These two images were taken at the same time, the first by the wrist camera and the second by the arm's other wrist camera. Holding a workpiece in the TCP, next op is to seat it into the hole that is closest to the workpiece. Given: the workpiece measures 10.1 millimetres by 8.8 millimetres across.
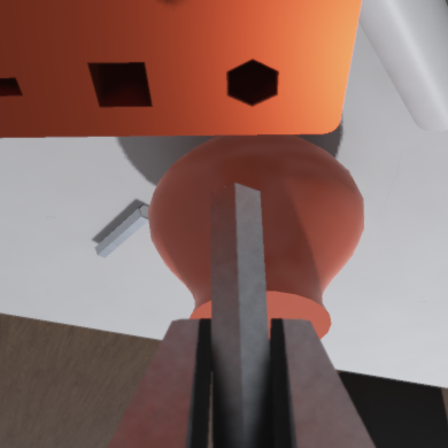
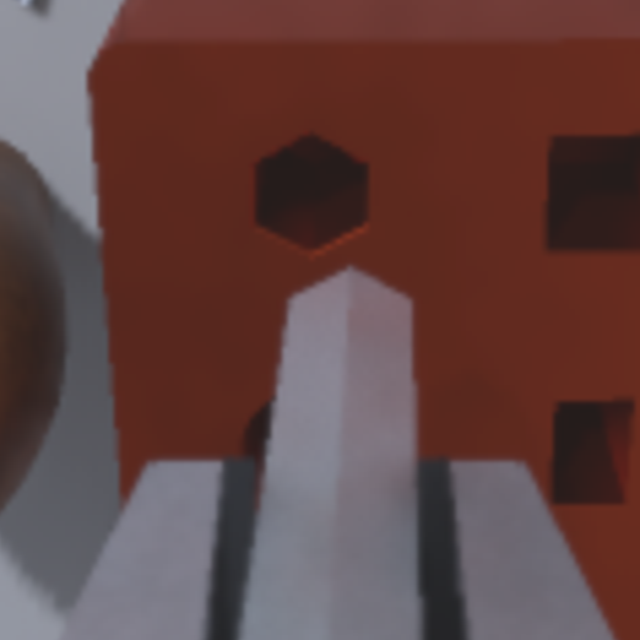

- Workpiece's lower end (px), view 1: (235, 197)
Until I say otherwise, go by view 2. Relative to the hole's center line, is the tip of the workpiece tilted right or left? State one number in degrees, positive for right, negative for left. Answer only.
1
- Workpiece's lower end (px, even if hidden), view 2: (351, 327)
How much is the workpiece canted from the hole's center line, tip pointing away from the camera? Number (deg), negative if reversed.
2
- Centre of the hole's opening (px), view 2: (310, 195)
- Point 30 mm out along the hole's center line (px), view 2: (300, 344)
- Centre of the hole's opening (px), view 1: (252, 83)
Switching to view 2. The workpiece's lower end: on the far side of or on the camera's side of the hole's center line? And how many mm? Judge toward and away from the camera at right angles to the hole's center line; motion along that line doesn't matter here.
1.1 mm to the camera's side
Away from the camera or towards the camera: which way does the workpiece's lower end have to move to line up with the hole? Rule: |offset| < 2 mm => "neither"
neither
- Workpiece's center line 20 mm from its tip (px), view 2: (343, 459)
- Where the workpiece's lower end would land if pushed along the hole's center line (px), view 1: (234, 87)
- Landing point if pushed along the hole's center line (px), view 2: (351, 185)
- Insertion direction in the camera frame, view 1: [-0.01, -0.85, 0.53]
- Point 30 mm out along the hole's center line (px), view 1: (255, 197)
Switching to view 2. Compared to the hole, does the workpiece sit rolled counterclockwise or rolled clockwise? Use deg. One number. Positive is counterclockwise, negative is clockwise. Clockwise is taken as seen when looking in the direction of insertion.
-1
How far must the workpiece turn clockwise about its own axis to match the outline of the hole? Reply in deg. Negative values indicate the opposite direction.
-1
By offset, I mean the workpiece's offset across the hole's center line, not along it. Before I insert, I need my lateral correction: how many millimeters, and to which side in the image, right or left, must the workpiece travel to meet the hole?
3.7 mm, left
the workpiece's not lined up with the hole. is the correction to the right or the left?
to the left
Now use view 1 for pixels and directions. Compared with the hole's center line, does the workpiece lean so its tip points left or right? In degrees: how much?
1° left
